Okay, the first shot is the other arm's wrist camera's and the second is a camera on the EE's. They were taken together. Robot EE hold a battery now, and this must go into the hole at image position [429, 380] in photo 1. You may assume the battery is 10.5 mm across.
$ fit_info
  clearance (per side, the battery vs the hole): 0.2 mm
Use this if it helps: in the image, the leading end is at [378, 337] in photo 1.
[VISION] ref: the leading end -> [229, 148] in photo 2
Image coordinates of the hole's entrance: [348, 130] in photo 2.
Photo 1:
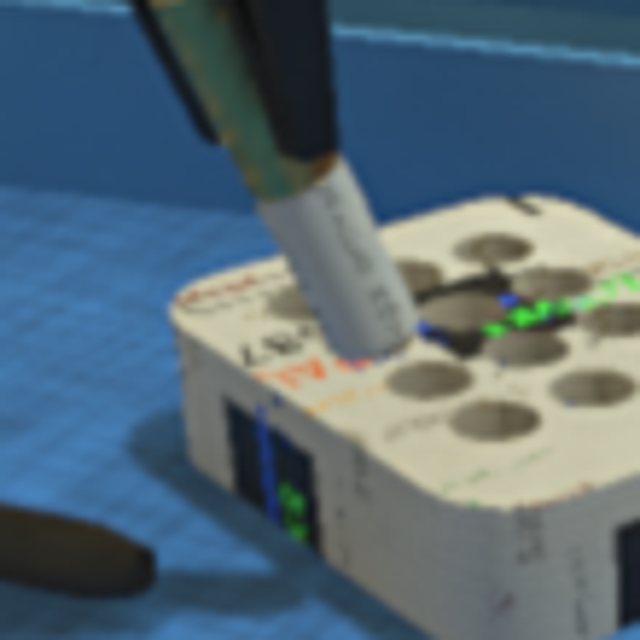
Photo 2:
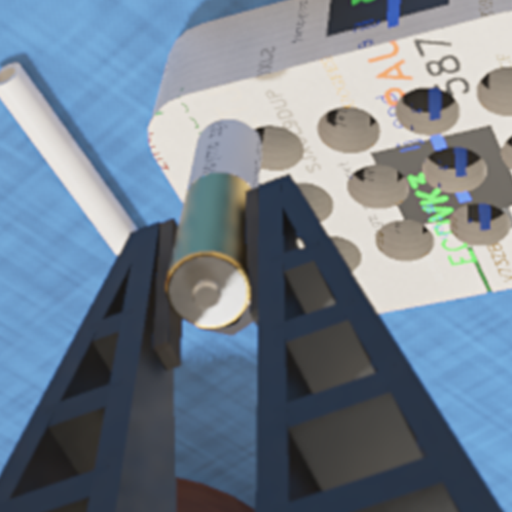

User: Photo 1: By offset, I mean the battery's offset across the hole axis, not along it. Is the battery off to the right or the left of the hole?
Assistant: It's off to the left.
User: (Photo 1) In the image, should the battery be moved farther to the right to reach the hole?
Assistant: Yes
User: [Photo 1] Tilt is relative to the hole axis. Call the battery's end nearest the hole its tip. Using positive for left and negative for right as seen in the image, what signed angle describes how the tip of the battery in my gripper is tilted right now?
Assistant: -20°
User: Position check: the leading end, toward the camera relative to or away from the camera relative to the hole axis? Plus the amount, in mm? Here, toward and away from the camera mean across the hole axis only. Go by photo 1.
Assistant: Toward, 19 mm
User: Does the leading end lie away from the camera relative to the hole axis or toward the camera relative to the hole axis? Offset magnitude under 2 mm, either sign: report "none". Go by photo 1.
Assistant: Toward
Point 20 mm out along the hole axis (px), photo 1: [417, 224]
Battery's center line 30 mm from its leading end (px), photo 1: [255, 96]
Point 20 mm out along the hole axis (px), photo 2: [341, 217]
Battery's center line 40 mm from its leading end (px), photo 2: [210, 275]
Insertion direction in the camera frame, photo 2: [0.11, -0.57, 0.81]
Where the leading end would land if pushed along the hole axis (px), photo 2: [240, 87]
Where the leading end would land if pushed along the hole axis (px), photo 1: [389, 455]
